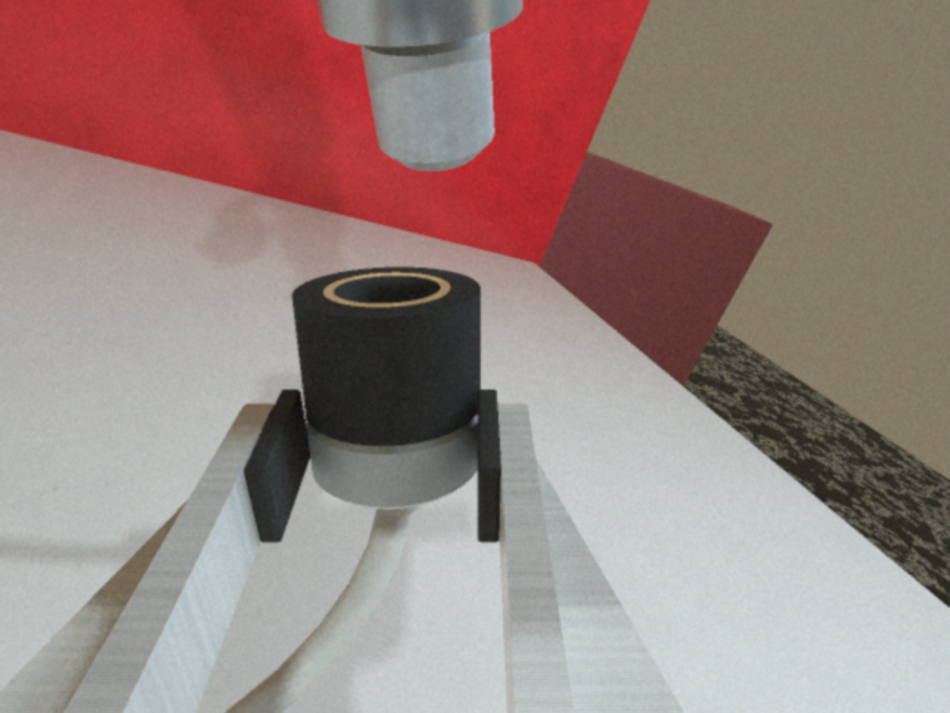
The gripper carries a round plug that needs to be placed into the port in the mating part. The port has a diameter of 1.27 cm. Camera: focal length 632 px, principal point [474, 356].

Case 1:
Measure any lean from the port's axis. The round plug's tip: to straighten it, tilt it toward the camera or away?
Toward, by 22°.

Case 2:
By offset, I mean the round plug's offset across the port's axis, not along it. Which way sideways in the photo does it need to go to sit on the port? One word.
left

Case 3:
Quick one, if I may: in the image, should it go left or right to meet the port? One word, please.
left

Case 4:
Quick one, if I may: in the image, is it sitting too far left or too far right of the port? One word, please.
right

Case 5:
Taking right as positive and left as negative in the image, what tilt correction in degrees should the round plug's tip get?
-6°

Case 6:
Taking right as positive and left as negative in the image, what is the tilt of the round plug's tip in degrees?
6°

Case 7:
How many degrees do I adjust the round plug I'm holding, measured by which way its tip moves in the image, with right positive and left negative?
-6°
